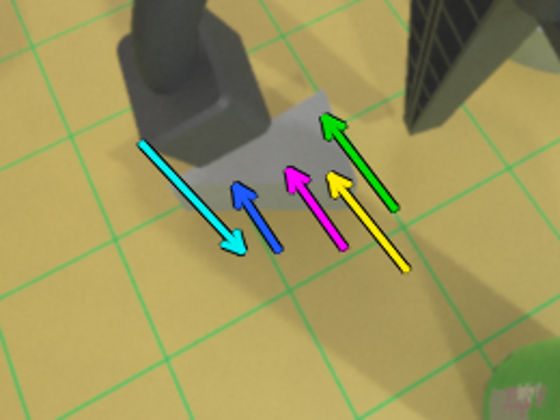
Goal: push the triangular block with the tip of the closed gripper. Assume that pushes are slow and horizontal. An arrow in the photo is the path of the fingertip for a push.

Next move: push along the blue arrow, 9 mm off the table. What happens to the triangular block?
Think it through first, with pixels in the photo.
The push goes from (278, 249) to (236, 186).
In the photo, it goes mostly up.
The center of mass is at (286, 166). Projected to the push's height, it's at (287, 173).
The push's line passes left of the center of mass.
Pushing up, left of the center of mass, turns it clockwise.
Answer: It slides, and turns clockwise by about 35° (seen from above).
